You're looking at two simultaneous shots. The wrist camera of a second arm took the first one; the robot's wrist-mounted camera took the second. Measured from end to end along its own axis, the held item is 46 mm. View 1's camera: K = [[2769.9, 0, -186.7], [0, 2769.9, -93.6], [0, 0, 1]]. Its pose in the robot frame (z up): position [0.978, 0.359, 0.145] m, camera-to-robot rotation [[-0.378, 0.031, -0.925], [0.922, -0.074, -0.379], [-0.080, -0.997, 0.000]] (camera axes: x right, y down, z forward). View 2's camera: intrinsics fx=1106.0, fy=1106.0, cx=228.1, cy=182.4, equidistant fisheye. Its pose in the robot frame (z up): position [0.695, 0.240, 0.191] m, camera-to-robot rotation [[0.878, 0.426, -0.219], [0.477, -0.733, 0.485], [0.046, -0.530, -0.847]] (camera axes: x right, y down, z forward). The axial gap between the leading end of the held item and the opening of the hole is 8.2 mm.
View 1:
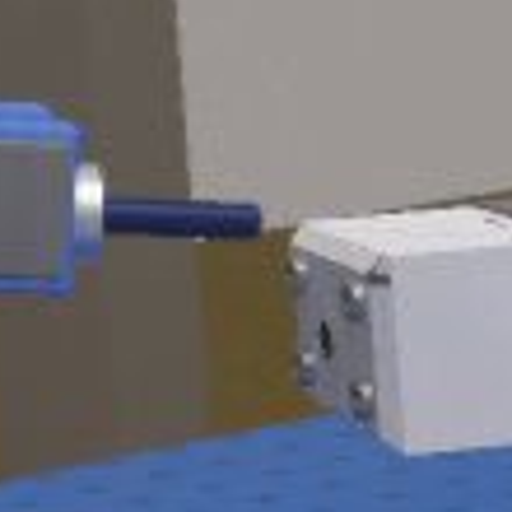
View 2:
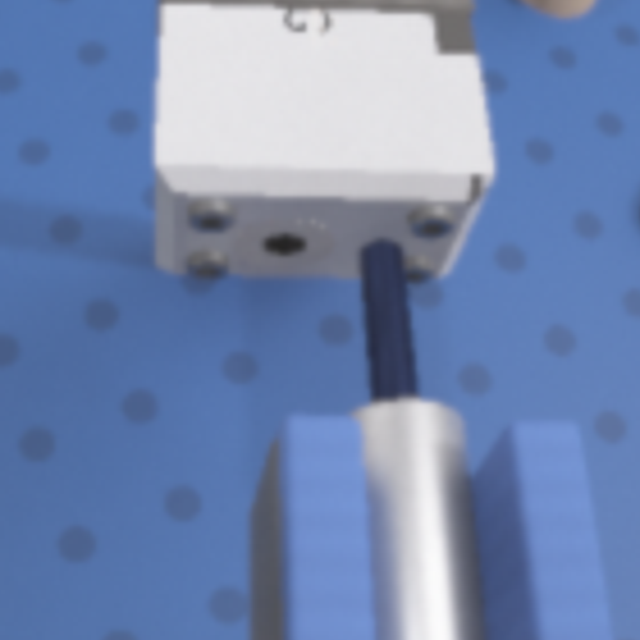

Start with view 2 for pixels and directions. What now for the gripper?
Swing the held item's tail end 7.6° away from the viewer, pivoting on its tip. Shift the held item 9.0 mm to the left and 13.4 mm away from the viewer. Then push it straight in.
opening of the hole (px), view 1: [326, 341]
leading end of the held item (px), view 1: [259, 221]
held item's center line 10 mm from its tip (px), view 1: [167, 217]
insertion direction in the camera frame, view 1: [0.99, -0.08, 0.10]
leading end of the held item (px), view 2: [380, 248]
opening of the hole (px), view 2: [284, 244]
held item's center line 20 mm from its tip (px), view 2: [399, 454]
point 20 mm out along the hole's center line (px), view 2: [288, 430]
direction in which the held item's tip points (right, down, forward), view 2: [0.00, -0.77, 0.64]
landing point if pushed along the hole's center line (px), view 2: [374, 169]
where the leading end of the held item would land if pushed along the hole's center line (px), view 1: [333, 215]
